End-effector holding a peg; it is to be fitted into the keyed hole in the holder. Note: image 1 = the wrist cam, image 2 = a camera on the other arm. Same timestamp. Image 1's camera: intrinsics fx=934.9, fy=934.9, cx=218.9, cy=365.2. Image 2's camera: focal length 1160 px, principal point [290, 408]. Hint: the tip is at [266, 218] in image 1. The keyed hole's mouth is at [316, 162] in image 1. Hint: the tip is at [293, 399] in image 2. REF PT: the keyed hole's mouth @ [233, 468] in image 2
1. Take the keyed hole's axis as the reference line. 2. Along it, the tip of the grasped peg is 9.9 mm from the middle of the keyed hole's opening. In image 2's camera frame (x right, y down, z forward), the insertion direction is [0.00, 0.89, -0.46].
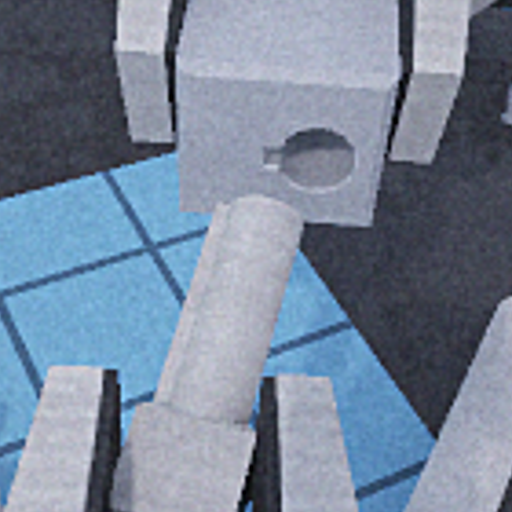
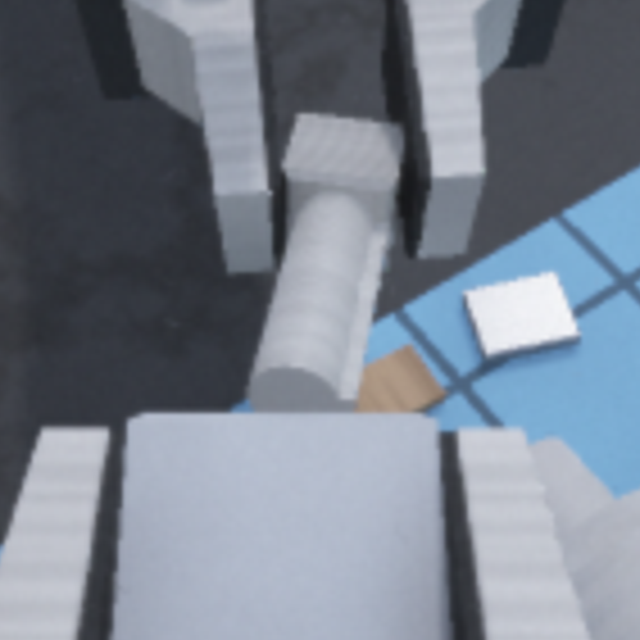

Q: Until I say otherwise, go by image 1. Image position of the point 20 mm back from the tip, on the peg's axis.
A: [229, 343]

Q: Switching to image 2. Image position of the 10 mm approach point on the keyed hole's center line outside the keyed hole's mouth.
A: [235, 388]

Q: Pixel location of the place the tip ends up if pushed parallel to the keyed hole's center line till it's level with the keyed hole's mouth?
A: [293, 478]

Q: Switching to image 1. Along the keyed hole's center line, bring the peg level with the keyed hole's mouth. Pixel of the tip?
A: [270, 172]

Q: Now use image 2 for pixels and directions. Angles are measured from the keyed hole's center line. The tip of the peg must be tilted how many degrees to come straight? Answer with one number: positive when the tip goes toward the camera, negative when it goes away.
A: -15.4°

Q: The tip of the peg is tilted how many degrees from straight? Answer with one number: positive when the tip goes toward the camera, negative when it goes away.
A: +15.4°

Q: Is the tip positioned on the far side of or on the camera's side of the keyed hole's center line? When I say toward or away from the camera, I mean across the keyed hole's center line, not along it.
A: far side

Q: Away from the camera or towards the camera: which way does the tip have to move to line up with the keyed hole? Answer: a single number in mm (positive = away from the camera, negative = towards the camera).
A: -2.4

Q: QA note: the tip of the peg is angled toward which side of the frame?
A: Left

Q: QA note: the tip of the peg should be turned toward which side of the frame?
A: Right

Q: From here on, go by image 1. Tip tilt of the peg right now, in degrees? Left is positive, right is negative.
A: -10.2°
